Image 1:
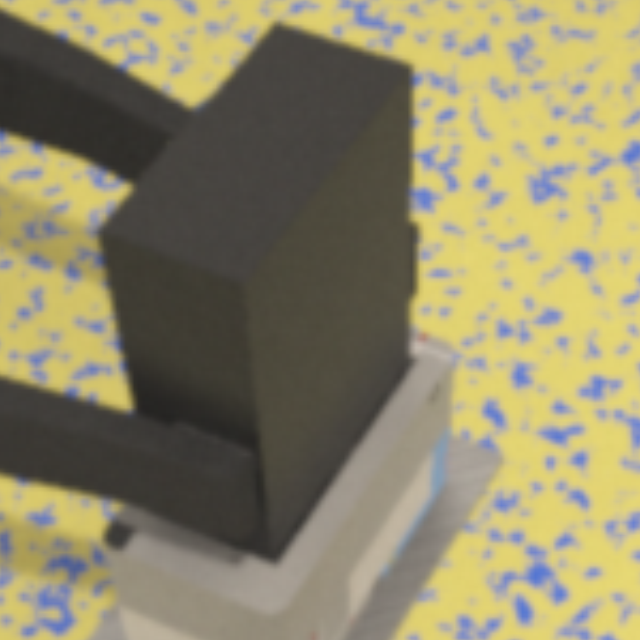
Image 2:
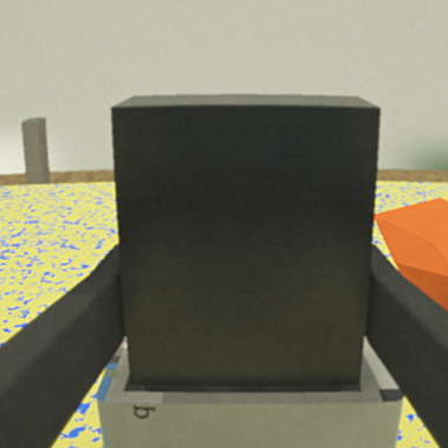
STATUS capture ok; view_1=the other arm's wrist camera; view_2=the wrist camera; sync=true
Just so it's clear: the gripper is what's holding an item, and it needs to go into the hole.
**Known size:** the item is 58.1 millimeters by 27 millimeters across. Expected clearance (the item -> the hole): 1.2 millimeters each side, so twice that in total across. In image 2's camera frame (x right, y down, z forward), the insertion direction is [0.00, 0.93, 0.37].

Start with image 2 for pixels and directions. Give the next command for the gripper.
It's lined up and straight, so slide it straight in.
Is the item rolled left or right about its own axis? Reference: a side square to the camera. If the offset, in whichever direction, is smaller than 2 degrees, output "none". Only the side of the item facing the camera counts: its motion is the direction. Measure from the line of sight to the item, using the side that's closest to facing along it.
none
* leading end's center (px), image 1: (284, 431)
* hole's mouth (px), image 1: (286, 432)
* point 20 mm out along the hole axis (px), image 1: (280, 361)
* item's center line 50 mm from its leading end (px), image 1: (268, 234)
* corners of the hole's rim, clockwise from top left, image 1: (295, 312), (419, 357), (276, 566), (146, 512)
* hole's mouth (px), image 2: (242, 363)
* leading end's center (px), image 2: (245, 360)
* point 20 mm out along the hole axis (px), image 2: (242, 296)
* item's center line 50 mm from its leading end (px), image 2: (245, 177)
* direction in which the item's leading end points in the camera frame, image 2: [0.00, 0.93, 0.37]
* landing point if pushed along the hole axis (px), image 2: (245, 363)
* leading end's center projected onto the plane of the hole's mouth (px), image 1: (285, 434)
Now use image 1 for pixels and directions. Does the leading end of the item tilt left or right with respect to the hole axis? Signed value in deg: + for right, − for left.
0
